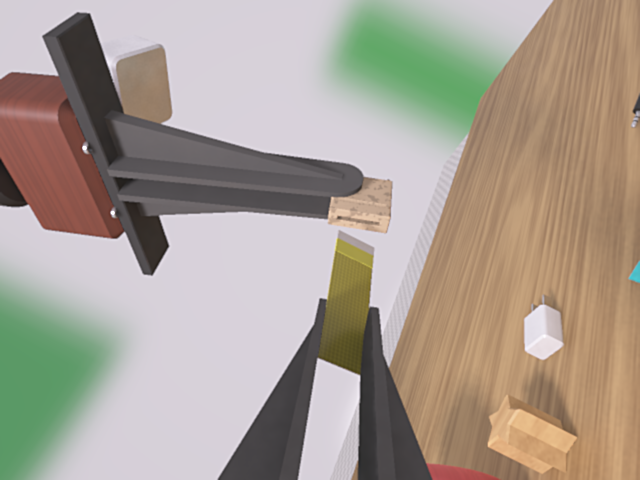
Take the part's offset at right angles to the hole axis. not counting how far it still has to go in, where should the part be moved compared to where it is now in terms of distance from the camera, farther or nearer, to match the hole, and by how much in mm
farther, 2 mm
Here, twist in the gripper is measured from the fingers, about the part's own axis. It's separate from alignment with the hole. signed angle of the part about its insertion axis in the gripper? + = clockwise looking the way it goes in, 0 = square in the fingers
+24°
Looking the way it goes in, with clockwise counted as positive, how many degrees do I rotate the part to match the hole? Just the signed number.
-24
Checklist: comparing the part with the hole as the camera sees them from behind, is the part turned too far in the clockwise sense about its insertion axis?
Yes
